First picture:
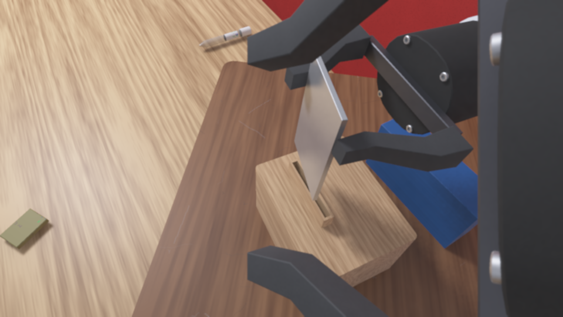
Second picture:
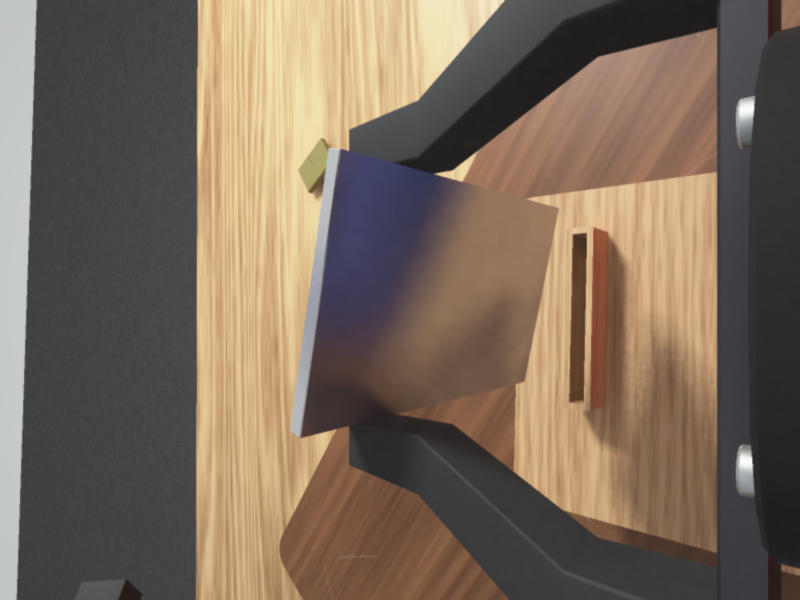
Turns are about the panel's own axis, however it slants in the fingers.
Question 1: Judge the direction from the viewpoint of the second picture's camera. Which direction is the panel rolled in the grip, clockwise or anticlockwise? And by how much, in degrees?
clockwise, 12 degrees
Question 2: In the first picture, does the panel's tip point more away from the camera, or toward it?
away
